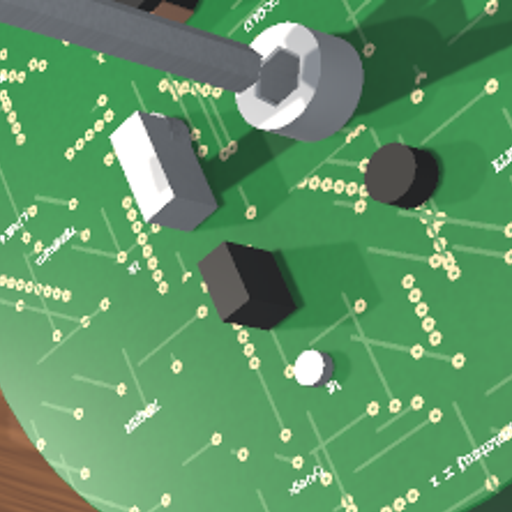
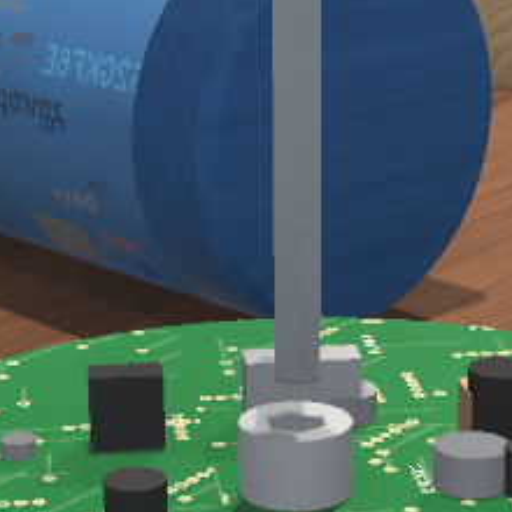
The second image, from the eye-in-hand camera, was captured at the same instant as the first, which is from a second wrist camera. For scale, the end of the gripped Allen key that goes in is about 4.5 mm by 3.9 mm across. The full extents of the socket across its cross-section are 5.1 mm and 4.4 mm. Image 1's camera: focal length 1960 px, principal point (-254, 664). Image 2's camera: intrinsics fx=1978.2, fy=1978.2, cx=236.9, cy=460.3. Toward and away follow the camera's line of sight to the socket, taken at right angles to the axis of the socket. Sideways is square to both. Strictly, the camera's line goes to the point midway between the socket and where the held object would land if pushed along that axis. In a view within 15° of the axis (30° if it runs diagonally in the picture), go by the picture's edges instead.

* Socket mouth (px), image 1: (277, 76)
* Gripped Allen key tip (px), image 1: (245, 70)
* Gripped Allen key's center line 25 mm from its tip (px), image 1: (56, 10)
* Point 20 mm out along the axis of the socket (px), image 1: (131, 30)
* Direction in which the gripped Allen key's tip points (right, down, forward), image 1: [0.80, 0.02, 0.61]
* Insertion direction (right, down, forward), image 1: [0.80, 0.02, 0.61]
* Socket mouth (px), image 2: (295, 420)
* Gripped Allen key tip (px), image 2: (297, 377)
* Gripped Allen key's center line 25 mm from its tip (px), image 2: (297, 83)
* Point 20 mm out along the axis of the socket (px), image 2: (294, 192)
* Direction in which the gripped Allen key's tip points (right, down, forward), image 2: [0.01, 0.93, 0.37]
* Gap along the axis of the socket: 4 mm
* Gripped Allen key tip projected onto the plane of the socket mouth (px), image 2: (297, 418)
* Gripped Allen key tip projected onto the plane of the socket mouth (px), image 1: (271, 78)
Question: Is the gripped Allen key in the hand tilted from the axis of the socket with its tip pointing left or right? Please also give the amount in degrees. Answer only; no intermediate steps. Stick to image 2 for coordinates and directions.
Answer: 0°
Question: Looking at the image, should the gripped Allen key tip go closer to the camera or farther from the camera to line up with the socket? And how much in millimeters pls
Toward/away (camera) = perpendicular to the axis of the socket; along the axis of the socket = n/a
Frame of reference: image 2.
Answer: Closer, 1 mm
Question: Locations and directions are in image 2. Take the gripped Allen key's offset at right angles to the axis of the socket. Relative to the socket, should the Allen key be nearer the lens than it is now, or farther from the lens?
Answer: Nearer
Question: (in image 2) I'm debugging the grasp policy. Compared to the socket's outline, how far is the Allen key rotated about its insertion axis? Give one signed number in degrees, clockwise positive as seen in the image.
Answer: 8°
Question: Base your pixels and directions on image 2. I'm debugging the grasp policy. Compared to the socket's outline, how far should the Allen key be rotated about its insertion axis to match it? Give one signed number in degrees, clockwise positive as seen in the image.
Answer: -8°
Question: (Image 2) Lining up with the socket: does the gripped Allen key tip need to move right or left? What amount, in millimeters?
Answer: 0 mm
